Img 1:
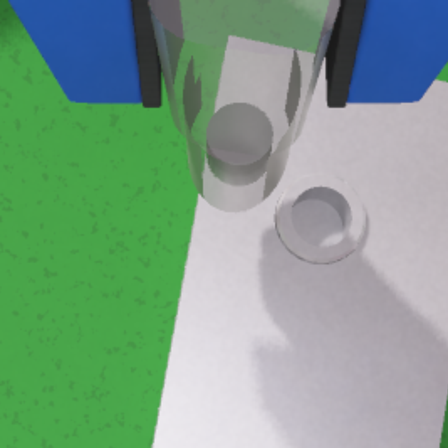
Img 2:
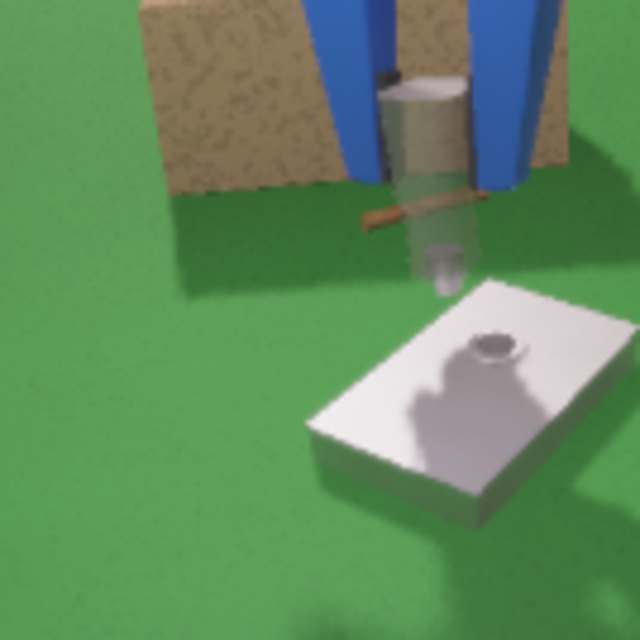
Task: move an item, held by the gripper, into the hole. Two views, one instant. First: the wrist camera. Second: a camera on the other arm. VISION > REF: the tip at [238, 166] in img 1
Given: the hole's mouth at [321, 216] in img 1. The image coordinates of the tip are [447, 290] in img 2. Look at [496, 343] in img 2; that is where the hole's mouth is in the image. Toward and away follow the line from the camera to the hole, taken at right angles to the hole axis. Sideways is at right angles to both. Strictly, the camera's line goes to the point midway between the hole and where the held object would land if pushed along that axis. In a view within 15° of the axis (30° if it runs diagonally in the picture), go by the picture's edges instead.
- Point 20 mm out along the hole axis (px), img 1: [360, 160]
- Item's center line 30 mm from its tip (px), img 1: [245, 17]
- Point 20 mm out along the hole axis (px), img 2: [494, 246]
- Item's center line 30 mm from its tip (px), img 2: [432, 133]
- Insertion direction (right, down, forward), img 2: [0.06, 0.83, 0.56]
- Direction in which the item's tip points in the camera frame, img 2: [0.10, 0.89, 0.45]
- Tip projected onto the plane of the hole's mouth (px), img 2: [449, 322]
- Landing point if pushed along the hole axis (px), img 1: [231, 185]
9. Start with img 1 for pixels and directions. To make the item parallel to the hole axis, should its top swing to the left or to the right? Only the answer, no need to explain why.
Right
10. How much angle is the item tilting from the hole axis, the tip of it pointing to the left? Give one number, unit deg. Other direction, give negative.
-7.1
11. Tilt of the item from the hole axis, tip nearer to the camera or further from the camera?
Nearer
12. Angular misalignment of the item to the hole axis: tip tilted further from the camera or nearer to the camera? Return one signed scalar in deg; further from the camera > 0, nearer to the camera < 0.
-2.4
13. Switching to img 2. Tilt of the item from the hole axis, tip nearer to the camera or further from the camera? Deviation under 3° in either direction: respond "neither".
Nearer
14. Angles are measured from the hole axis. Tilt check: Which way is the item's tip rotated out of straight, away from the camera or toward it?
The tip is rotated 7.0° toward the camera.
